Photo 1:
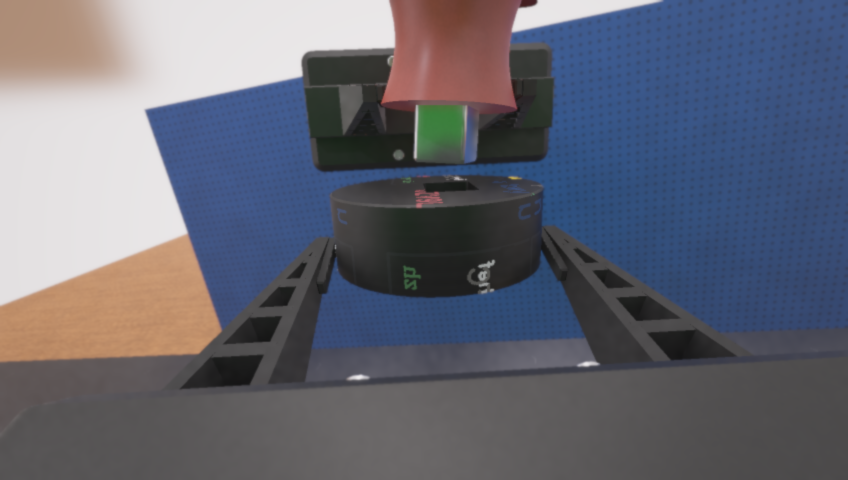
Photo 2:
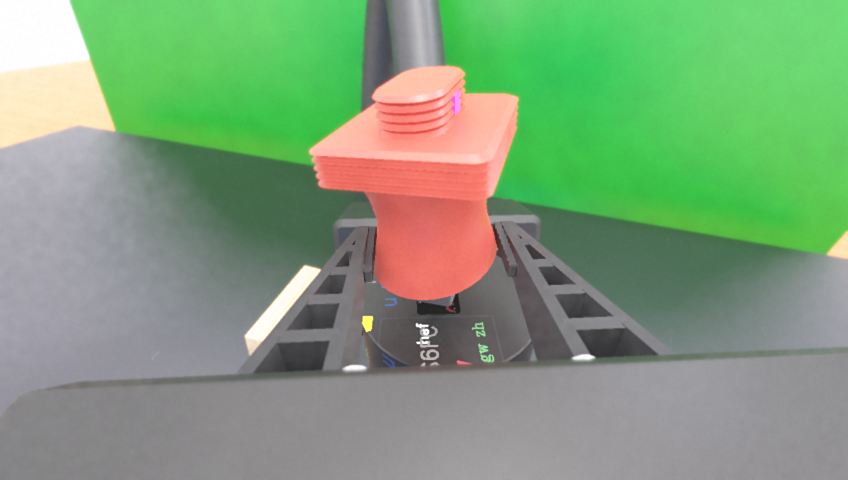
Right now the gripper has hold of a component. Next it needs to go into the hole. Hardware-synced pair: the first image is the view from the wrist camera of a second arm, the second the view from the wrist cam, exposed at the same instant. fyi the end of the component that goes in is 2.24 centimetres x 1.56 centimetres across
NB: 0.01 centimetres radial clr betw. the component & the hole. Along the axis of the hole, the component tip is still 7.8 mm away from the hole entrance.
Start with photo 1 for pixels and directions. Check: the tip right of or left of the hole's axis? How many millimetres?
0.4 mm left
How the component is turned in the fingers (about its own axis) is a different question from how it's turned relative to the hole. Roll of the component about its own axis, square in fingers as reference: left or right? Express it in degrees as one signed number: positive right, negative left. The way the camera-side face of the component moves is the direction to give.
-21
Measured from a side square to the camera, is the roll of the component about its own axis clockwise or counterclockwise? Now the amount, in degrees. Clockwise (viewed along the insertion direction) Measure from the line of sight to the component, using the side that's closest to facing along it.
14° clockwise
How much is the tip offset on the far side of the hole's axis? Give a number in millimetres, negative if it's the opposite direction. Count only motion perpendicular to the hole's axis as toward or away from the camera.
3.1
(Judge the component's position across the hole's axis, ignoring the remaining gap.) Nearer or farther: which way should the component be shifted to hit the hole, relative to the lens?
Nearer
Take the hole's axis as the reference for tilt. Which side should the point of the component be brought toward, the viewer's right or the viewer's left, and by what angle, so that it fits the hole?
The viewer's right, 4°
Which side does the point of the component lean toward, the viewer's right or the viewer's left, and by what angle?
The viewer's left, 4°
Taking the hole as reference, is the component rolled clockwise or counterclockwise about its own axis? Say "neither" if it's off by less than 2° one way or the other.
clockwise
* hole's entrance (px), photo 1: [448, 186]
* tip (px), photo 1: [447, 161]
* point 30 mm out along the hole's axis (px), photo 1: [446, 86]
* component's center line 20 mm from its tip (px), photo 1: [450, 95]
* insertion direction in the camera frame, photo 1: [0.04, 0.96, 0.26]
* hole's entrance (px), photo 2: [437, 292]
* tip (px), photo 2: [438, 282]
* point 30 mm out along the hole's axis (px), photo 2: [438, 227]
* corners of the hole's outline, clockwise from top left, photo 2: [416, 273], [455, 272], [461, 313], [416, 314]
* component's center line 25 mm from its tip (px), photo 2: [433, 225]
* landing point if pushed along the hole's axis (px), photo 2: [437, 298]
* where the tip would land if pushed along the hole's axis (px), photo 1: [447, 185]
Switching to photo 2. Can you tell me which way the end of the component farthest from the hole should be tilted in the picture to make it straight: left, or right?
Right
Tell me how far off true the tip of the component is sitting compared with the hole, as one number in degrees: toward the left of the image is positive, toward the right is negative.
-4°
